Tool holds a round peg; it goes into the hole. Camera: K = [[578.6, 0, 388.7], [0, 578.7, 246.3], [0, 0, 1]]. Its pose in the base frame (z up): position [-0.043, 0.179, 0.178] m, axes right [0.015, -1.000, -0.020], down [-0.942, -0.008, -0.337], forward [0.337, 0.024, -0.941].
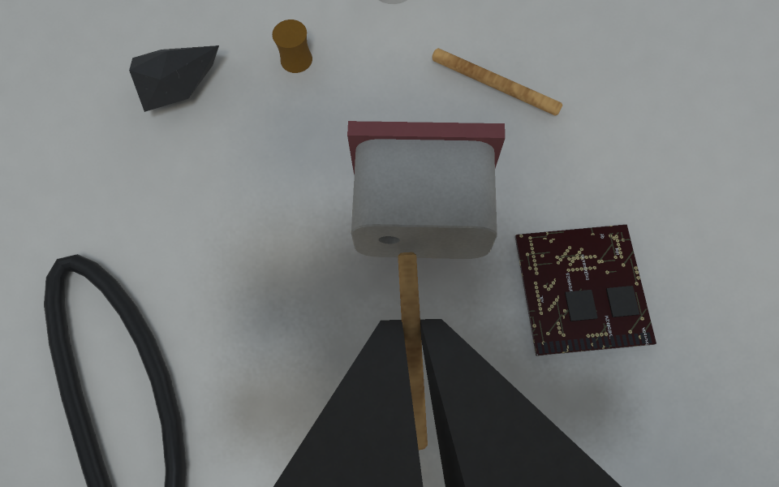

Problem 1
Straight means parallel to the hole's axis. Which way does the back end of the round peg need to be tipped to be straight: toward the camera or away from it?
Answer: The back end needs to be tipped toward the camera.
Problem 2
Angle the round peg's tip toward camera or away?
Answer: away
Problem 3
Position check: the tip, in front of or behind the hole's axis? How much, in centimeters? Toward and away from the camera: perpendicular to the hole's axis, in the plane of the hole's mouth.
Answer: behind, 0.4 cm
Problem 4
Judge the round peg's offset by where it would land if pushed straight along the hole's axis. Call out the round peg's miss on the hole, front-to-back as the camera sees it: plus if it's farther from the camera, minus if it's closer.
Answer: +4 mm
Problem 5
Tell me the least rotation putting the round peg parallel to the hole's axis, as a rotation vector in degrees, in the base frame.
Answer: [0, 15, -5]
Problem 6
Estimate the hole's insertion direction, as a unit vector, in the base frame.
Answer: [1.00, -0.02, 0.00]
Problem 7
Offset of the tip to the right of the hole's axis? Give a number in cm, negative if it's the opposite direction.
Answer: 0.5
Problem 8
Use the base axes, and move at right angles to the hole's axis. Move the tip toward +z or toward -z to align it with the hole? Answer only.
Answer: +z
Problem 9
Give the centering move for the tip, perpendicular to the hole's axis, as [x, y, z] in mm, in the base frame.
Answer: [0.1, 5.0, 3.9]
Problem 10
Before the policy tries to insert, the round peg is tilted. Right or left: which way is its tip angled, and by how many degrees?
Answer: Left, 5 degrees
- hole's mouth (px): (389, 240)
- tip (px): (406, 252)
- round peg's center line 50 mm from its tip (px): (417, 433)
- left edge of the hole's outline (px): (378, 239)
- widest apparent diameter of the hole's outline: 21 px
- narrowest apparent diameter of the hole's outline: 7 px
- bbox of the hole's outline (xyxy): [378, 236, 399, 243]
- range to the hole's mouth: 16.1 cm
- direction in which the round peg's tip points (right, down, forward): [-0.06, -1.00, 0.08]
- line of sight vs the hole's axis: 70°
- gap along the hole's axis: 0.2 cm
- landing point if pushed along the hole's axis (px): (407, 245)
